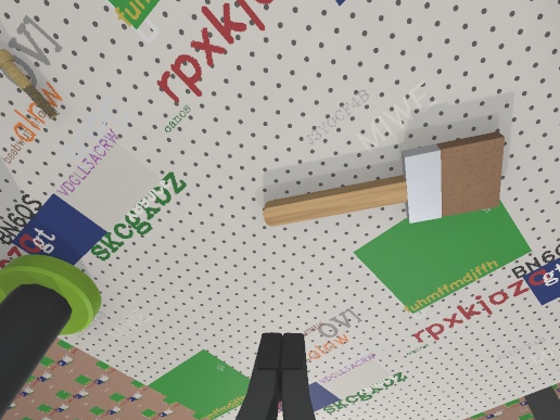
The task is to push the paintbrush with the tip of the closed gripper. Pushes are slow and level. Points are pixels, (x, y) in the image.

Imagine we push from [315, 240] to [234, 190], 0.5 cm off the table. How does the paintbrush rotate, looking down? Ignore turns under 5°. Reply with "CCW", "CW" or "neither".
CW
